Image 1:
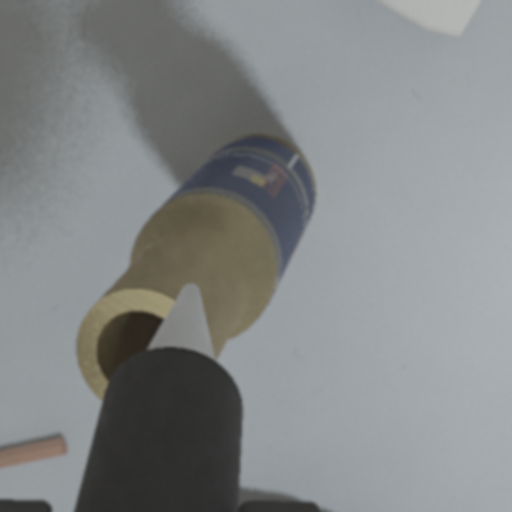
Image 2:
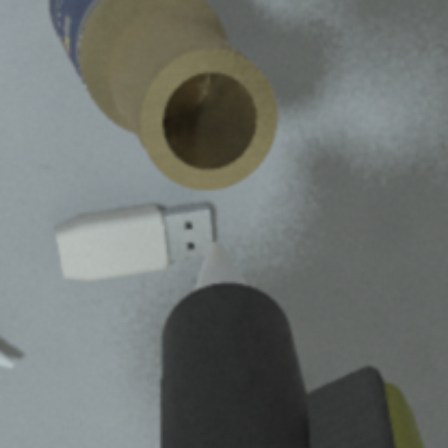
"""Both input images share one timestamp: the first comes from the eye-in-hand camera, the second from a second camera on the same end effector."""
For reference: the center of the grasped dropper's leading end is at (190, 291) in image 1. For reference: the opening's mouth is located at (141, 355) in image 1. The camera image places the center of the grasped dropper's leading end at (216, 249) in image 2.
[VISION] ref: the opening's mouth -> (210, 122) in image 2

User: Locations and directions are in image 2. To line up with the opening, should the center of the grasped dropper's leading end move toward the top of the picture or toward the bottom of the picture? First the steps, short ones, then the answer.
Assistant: Tip at (216, 249), opening at (210, 122)
Gap along the axis ≈ 8.2 mm
Pushed straight in, it lands at (203, 229)
Its miss has a component of 106.2 px toward the bottom of the picture
Scale that way ≈ 6.92 px/mm
Offset = 106.2 / 6.92 = 15.3 mm
Answer: up
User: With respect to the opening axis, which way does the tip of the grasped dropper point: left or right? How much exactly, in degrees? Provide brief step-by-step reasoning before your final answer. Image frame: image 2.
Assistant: Tip at (216, 249)
50 mm back along its center line: (236, 430)
If it were straight, that would be at (331, 428)
The difference has a component of 92.7 px left
At about 9.9 px/mm, that's 92.7 / 9.9 = 9.4 mm
Its back end leans asin(9.4 / 50) = 11° that way, so its tip points right
Answer: 11° right
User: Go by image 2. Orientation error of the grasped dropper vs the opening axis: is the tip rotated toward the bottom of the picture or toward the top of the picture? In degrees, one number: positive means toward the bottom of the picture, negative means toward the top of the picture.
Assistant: 1
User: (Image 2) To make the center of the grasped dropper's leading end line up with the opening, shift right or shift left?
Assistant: right
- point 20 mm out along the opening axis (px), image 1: (100, 411)
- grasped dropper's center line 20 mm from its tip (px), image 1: (179, 363)
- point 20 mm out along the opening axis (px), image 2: (246, 163)
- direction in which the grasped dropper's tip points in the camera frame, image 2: [-0.08, -0.50, 0.86]
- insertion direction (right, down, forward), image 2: [-0.26, -0.50, 0.83]
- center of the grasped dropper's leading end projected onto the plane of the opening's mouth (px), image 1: (203, 273)
